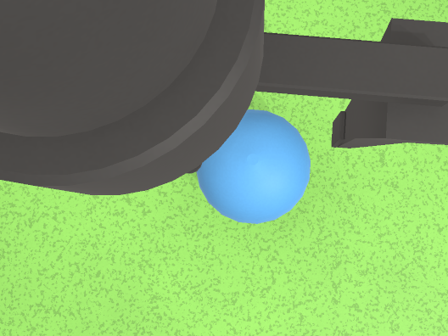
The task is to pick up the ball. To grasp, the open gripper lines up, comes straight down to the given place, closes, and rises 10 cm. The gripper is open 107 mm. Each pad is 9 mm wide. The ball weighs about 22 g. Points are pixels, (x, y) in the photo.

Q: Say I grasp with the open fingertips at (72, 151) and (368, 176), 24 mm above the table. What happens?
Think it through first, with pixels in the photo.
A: Way in: clear.
The fingers overlap it by 18 mm from their tips.
Width at the pads: 39 mm
Once gripped, the pads press on it about 10° from head-on.
Weight: about 22 g
Center of mass: (253, 166), 1 mm horizontally from the middle of where it's gripped
The pads can hold that.
Answer: It's held firmly, and lifts cleanly.
